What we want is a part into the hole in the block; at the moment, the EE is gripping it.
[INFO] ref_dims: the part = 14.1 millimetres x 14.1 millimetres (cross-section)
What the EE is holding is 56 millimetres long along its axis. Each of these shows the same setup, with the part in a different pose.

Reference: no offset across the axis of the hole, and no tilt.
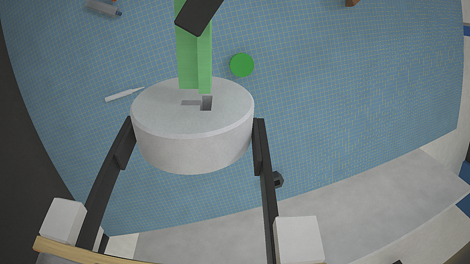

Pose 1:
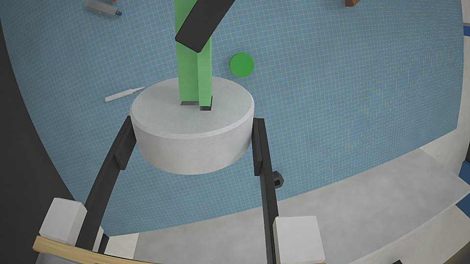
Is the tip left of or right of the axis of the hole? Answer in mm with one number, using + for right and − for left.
-0.1

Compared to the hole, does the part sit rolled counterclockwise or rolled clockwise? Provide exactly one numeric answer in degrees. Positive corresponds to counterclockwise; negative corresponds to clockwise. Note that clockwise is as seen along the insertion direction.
0.0

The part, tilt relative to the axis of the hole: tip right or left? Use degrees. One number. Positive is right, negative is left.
-0.2
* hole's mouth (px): (196, 102)

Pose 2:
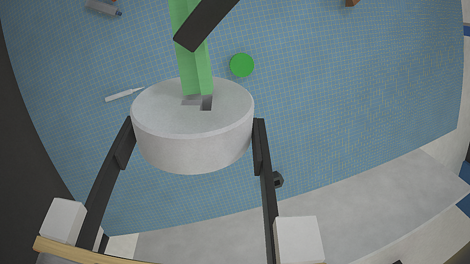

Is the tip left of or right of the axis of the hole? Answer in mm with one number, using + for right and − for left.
1.2

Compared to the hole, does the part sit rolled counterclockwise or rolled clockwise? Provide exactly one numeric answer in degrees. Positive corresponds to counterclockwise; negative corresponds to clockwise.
0.0

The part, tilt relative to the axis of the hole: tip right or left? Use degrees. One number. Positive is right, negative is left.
6.8
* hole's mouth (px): (196, 102)

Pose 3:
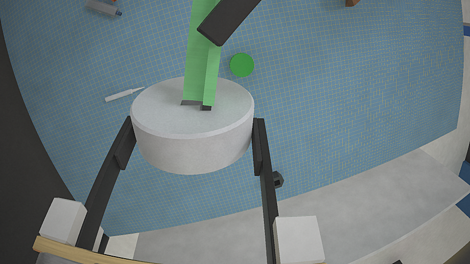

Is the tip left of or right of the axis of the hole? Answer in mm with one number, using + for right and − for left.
1.2

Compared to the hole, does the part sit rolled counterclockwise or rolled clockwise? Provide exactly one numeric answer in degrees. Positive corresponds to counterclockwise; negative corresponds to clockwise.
0.0

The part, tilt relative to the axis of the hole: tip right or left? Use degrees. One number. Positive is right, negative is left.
-7.9
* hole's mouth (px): (196, 102)

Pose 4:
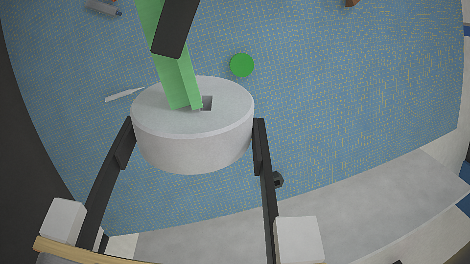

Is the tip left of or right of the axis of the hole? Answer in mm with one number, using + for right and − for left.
-4.6

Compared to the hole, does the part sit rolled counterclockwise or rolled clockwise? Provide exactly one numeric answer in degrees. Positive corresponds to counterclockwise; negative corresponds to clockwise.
11.7

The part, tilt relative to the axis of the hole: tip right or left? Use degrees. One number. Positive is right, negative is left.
11.7
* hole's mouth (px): (196, 102)

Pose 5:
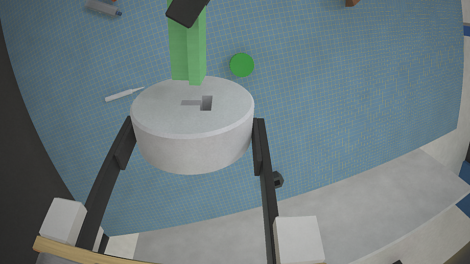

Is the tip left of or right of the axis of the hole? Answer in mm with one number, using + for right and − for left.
-3.1

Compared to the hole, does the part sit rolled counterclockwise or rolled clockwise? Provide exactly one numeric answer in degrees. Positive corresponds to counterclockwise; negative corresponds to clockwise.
-6.5

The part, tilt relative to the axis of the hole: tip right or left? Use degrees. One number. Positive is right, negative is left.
0.0
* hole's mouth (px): (196, 102)

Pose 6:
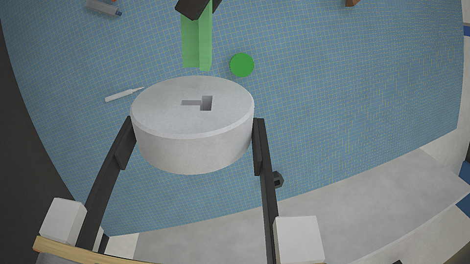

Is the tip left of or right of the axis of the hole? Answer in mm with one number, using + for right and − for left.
1.2

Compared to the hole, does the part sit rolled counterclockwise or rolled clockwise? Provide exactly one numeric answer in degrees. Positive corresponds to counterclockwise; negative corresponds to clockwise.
-1.9

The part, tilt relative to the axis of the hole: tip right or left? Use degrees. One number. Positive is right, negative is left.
0.0
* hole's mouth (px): (196, 102)

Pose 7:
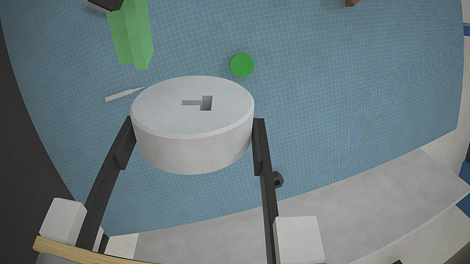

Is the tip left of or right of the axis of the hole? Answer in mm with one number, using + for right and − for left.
-25.4

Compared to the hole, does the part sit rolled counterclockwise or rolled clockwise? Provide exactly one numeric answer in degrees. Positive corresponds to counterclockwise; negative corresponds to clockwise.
1.8
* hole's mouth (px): (196, 102)
